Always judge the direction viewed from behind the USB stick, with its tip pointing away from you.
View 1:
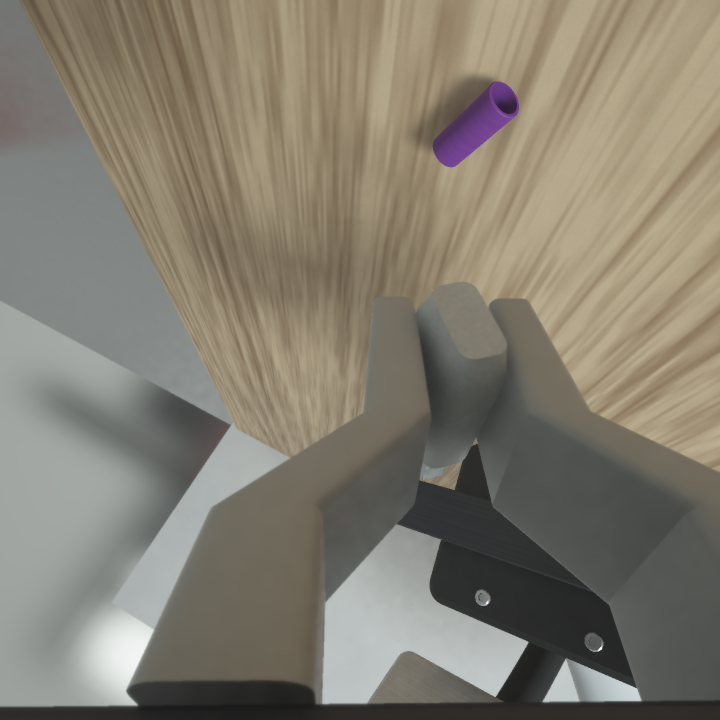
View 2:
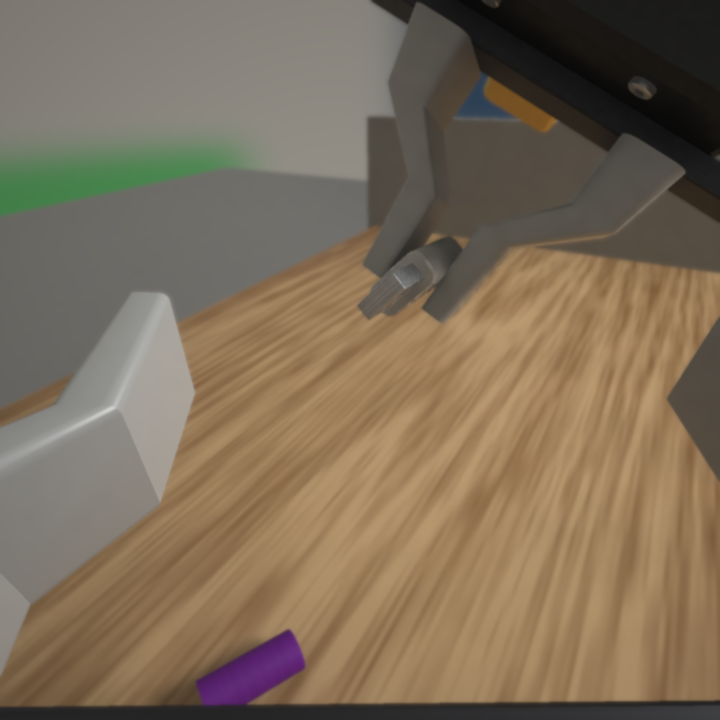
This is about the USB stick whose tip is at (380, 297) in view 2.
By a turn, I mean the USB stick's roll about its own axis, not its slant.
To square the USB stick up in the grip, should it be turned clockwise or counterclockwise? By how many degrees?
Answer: clockwise, 16 deg
